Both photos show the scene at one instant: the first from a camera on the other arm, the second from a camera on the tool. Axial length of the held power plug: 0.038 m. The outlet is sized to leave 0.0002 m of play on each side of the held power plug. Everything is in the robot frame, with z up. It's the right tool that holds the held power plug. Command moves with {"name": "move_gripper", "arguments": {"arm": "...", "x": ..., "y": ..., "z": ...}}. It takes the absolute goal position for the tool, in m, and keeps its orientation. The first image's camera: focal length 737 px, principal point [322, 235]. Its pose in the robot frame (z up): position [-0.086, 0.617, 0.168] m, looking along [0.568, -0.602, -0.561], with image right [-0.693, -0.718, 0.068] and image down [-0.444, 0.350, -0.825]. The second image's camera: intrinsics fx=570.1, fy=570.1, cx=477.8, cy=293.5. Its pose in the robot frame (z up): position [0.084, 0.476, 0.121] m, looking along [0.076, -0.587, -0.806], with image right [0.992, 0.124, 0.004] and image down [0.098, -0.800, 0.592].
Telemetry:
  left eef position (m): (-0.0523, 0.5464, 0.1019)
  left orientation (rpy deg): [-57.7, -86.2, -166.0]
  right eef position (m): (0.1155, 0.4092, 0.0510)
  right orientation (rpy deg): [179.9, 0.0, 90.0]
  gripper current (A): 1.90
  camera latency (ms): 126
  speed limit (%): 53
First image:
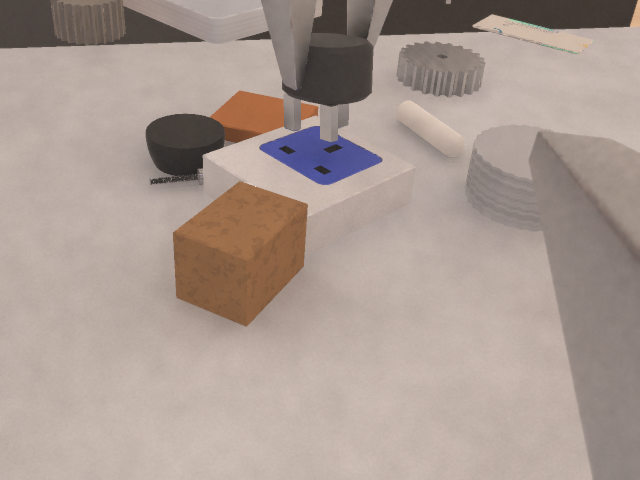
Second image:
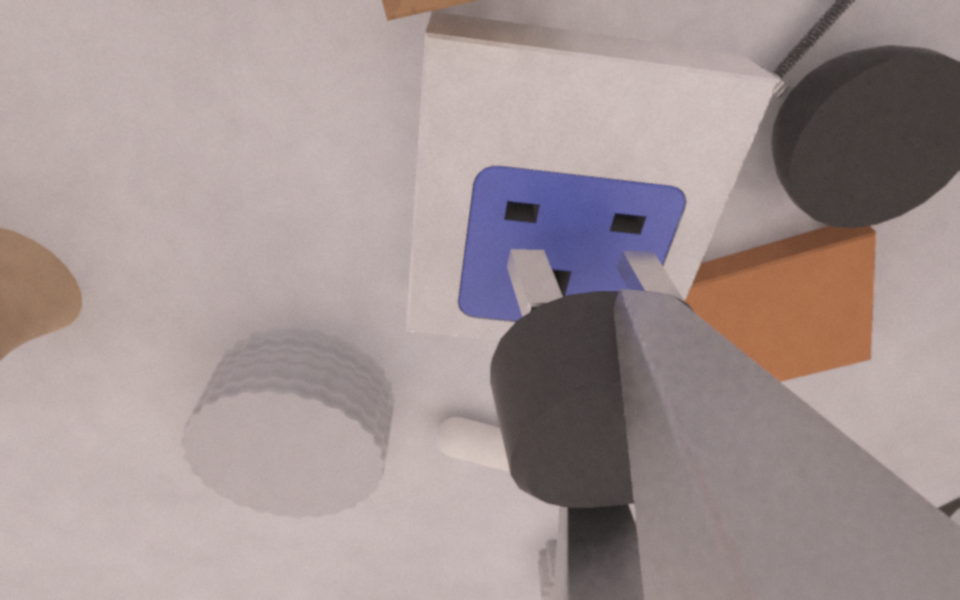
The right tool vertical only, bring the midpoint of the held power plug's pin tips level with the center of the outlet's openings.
{"name": "move_gripper", "arguments": {"arm": "right", "x": 0.1155, "y": 0.4092, "z": 0.0407}}
